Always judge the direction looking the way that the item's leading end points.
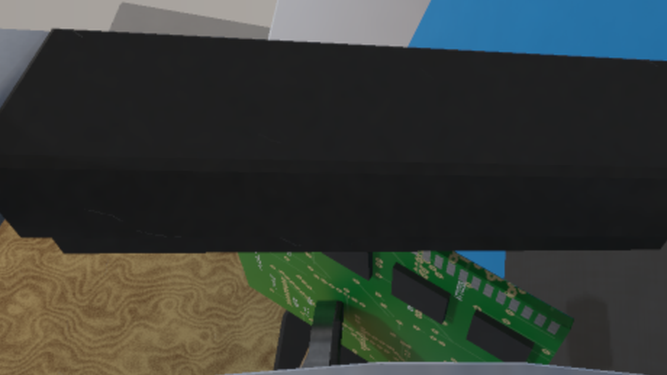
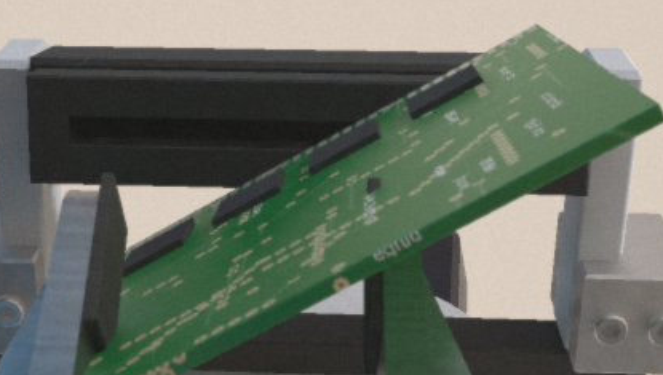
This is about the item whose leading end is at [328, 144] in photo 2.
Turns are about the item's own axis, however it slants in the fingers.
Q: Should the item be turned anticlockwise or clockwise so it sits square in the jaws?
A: clockwise

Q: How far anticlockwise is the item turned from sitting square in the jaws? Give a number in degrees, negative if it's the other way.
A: 30.4

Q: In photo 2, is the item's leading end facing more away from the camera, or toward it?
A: away
